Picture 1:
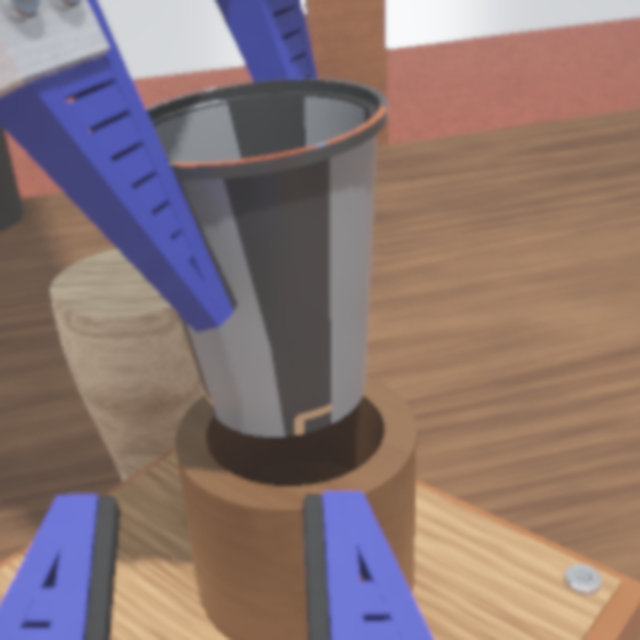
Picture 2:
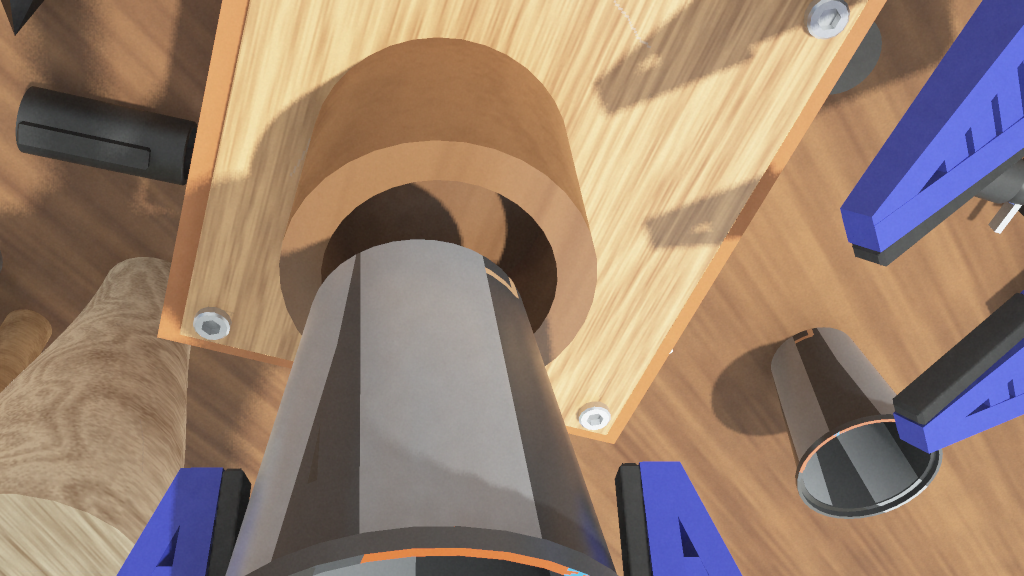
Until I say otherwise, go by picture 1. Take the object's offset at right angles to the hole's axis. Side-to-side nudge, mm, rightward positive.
1 mm
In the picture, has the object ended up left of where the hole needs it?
Yes
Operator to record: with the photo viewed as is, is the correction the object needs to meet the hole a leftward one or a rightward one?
Rightward
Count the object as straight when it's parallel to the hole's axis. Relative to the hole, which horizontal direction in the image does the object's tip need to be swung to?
Left
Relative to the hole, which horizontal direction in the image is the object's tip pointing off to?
Right
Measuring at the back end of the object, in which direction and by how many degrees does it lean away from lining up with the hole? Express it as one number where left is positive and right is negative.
+3.1°
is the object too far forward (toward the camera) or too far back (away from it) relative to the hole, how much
too far back, 4 mm
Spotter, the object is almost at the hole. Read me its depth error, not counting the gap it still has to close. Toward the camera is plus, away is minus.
-4 mm
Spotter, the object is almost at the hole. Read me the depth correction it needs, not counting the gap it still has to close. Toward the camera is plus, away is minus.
+4 mm
